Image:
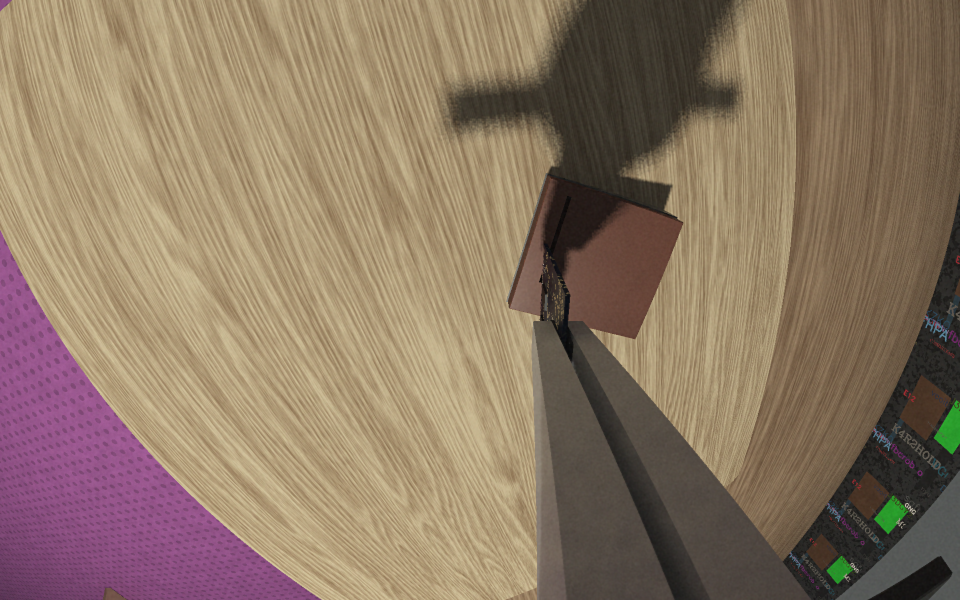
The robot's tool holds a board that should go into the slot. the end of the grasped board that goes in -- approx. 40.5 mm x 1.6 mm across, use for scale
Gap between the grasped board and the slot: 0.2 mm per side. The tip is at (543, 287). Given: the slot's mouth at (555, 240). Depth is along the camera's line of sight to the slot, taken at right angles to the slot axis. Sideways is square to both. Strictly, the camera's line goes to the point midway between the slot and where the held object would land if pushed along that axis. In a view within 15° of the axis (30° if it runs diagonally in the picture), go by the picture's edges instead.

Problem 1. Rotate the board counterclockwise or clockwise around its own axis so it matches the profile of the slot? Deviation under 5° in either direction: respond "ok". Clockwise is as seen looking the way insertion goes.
Clockwise
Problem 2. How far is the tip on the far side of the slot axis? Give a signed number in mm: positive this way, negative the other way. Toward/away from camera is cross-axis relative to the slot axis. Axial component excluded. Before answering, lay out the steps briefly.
Tip at (543, 287), slot at (555, 240)
Gap along the axis ≈ 1.9 mm
Pushed straight in, it lands at (542, 285)
Its miss has a component of 36.0 px farther from the camera
Scale that way ≈ 2.12 px/mm
Offset = 36.0 / 2.12 = 17.0 mm
=> 17.0
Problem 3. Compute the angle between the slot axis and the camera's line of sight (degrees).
18°
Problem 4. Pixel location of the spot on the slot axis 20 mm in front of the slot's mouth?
(563, 254)
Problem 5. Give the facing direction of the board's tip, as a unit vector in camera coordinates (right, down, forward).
[0.03, -0.37, 0.93]
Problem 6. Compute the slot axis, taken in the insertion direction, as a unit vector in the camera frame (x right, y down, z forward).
[0.00, -0.40, 0.92]
